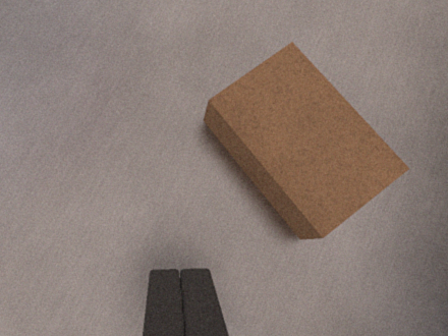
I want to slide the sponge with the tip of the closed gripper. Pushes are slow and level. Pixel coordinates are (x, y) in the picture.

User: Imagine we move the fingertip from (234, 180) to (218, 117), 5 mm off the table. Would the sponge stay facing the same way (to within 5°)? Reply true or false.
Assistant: false
